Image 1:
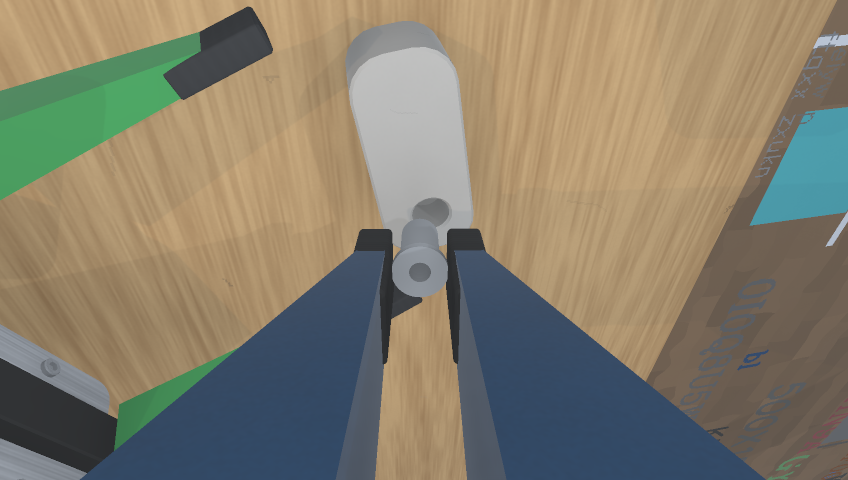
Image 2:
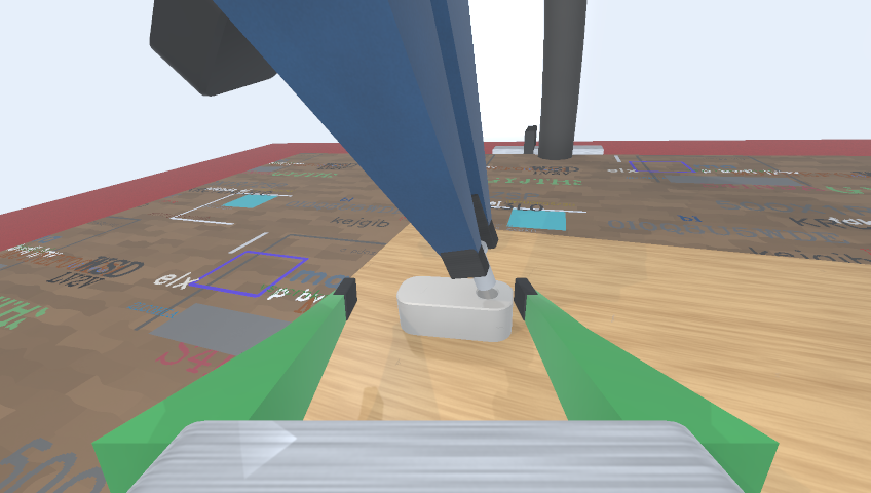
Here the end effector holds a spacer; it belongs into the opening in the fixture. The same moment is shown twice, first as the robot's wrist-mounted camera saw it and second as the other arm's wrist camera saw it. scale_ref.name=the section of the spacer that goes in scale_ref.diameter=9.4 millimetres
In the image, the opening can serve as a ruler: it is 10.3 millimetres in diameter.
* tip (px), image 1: (419, 235)
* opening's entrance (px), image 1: (431, 215)
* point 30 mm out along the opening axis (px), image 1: (454, 294)
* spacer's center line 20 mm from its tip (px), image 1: (419, 271)
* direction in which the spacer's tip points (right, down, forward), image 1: [-0.01, -0.40, 0.92]
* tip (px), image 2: (486, 283)
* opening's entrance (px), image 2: (487, 292)
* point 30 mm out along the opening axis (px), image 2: (488, 237)
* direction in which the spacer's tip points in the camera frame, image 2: [0.37, 0.81, 0.46]
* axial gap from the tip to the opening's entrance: 7.7 mm
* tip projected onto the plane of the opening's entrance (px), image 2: (486, 297)
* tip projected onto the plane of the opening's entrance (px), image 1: (415, 217)
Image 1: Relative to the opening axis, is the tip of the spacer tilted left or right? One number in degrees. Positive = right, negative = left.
5
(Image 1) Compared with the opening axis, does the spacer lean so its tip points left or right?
right
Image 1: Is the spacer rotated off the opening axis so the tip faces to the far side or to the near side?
far side
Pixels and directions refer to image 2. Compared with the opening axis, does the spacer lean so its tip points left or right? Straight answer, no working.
right
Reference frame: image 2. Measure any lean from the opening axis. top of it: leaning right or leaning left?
left
